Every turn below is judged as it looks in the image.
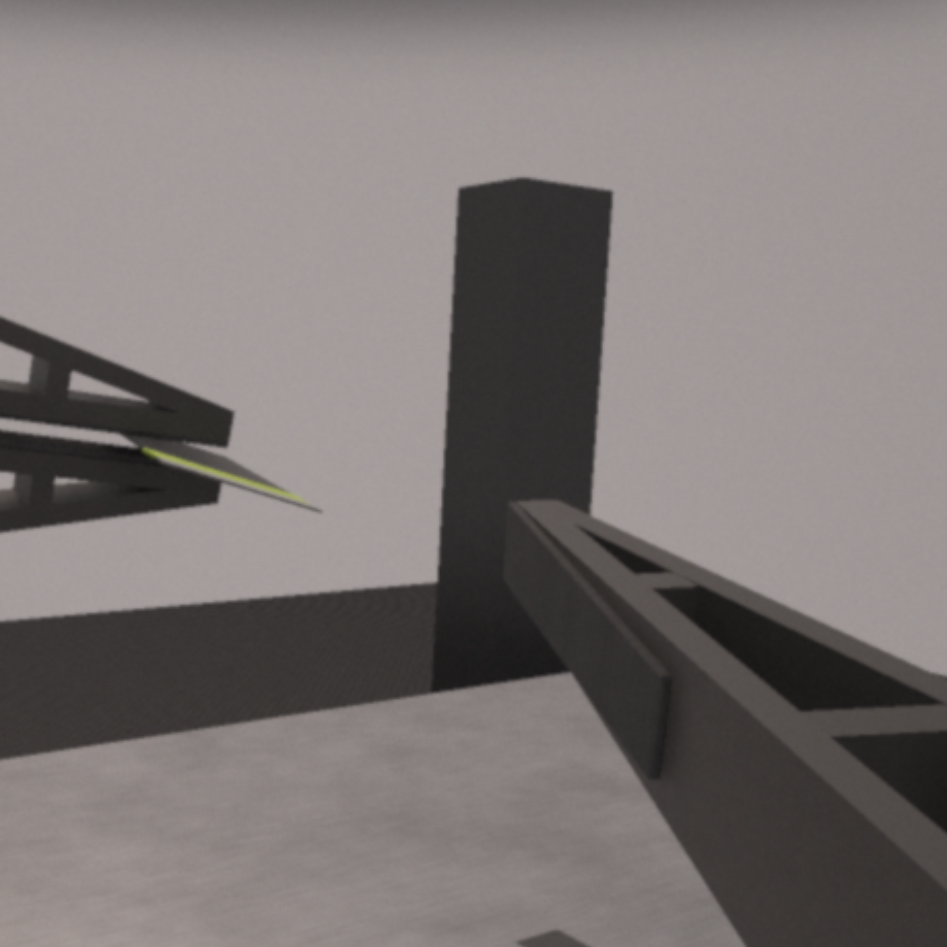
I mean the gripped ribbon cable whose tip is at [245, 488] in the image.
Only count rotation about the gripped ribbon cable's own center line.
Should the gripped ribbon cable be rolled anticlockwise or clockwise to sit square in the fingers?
Anticlockwise

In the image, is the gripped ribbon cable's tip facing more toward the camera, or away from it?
Toward

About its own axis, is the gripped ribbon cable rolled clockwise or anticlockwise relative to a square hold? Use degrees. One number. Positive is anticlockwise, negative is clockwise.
-9.6
